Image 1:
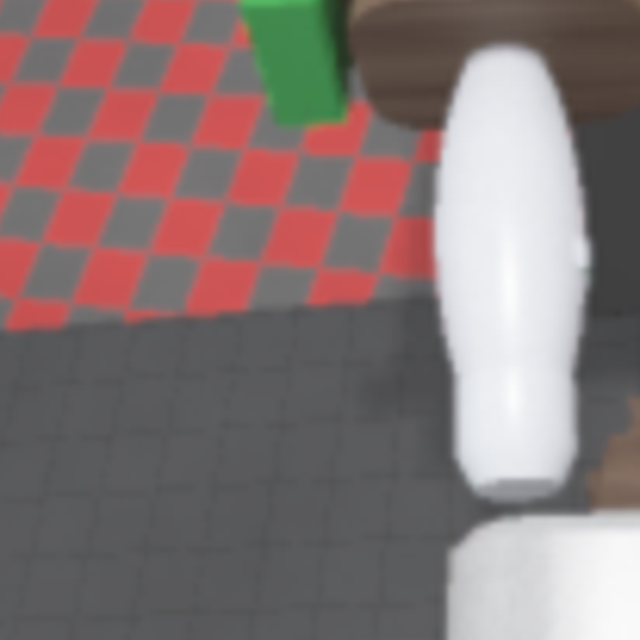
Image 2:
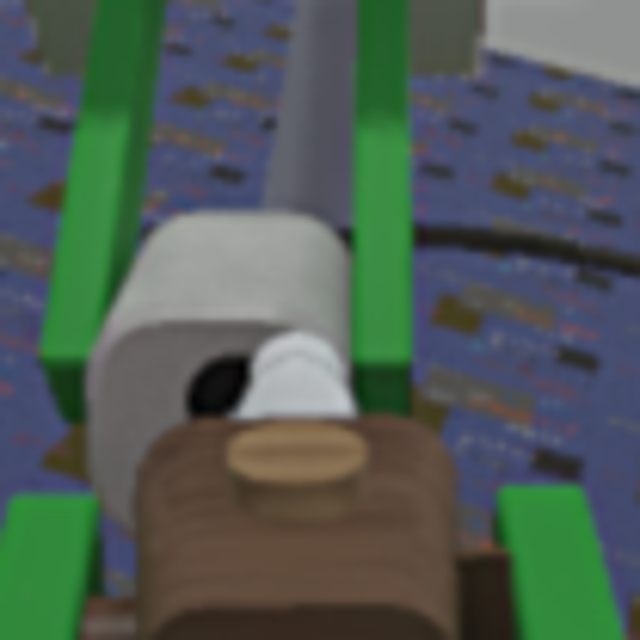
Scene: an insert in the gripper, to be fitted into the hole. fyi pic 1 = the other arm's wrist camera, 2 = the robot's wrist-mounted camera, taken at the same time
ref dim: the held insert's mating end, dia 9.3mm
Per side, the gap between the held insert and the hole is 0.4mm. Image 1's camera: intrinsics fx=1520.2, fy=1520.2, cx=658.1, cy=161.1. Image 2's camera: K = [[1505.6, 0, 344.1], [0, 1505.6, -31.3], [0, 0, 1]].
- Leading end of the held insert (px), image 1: [518, 488]
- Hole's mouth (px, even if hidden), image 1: [606, 542]
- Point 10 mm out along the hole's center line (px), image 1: [606, 420]
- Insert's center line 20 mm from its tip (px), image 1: [510, 251]
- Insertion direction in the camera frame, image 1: [0.02, 0.89, -0.45]
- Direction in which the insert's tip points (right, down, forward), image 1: [0.07, 0.89, -0.45]
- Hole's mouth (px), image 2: [236, 402]
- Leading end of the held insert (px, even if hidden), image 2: [296, 366]
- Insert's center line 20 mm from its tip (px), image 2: [297, 452]
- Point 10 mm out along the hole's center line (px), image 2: [226, 443]
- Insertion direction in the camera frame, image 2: [0.02, -0.13, 0.99]
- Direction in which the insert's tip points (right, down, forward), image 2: [-0.03, -0.13, 0.99]
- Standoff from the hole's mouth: 0.3 cm
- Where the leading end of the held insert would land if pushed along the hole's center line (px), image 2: [298, 355]
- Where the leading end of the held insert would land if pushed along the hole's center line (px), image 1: [517, 527]

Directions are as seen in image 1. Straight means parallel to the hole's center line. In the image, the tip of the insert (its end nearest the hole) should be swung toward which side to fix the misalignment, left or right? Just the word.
left

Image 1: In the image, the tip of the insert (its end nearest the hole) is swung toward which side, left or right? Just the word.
right

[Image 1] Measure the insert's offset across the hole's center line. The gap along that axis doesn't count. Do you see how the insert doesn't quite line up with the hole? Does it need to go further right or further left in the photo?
It needs to go further right.

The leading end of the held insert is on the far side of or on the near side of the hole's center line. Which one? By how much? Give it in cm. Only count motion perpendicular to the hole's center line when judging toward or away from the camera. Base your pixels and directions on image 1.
0.5 cm to the near side

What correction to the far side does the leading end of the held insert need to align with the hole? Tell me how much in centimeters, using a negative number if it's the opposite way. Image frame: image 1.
0.5
